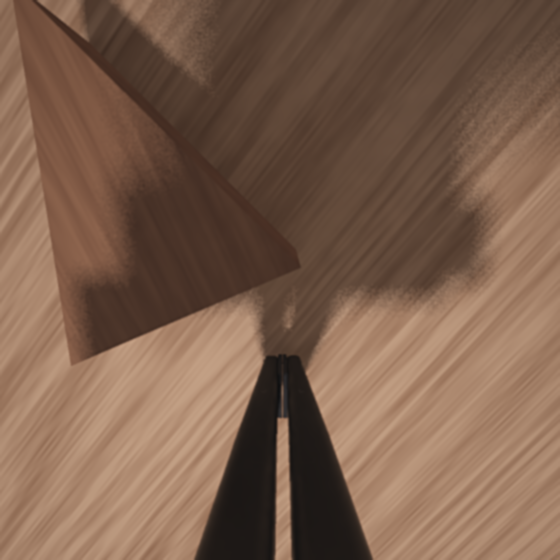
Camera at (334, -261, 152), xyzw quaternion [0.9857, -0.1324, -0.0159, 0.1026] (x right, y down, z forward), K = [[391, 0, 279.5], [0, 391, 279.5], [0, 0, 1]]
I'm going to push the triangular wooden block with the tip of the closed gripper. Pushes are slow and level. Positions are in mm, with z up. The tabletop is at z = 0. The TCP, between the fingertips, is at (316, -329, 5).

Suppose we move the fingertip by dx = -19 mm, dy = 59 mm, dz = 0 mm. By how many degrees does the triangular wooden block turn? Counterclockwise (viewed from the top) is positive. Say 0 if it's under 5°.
0
